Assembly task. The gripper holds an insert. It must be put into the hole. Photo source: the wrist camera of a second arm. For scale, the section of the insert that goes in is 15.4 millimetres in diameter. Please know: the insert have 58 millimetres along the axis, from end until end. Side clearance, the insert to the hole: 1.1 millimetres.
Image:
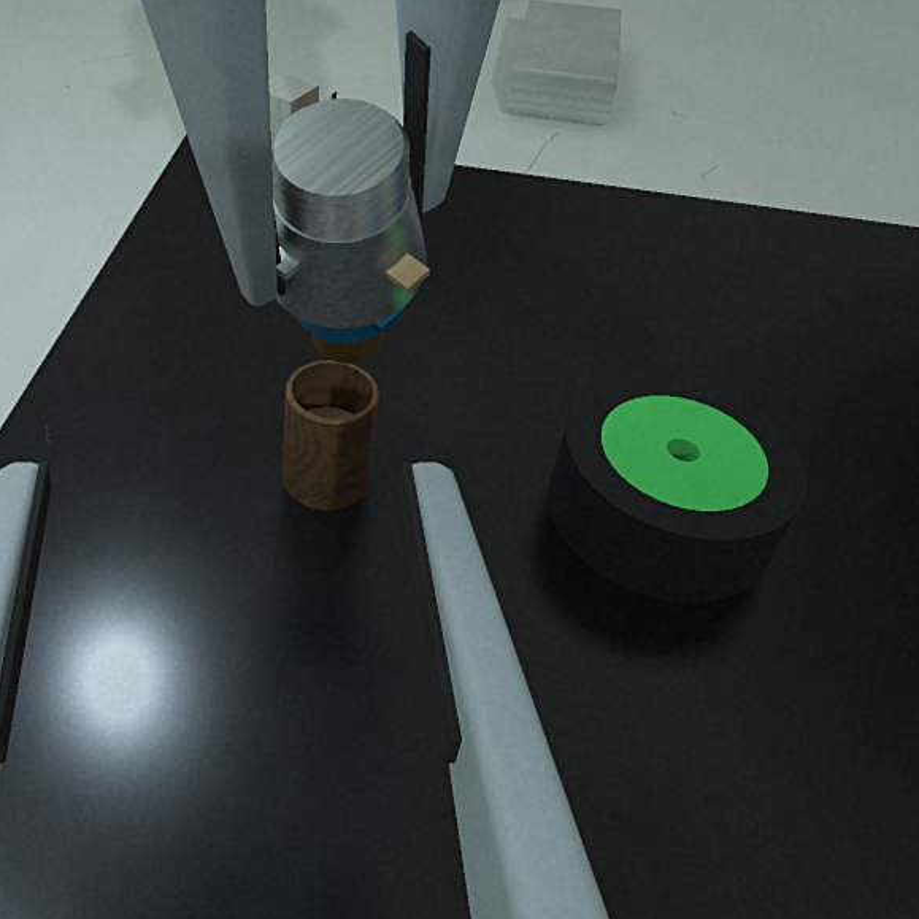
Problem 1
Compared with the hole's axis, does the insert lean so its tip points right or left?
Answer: right

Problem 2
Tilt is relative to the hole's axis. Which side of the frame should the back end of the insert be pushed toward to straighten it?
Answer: Right

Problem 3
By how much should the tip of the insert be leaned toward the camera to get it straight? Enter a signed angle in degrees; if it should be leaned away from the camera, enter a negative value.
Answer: 18°

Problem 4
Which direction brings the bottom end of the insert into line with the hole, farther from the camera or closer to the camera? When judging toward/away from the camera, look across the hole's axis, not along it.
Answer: closer

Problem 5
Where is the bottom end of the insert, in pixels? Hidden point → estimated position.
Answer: (347, 334)

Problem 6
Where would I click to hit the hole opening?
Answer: (332, 389)

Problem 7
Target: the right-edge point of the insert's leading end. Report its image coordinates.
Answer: (382, 335)

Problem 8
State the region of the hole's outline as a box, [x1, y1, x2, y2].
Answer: [291, 362, 373, 418]

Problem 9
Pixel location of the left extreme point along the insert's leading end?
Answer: (313, 332)

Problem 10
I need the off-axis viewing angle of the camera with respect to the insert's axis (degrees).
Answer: 33°

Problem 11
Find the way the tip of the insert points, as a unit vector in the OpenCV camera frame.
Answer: [0.13, 0.52, 0.84]

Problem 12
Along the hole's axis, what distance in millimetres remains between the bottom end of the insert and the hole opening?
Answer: 10.0 mm
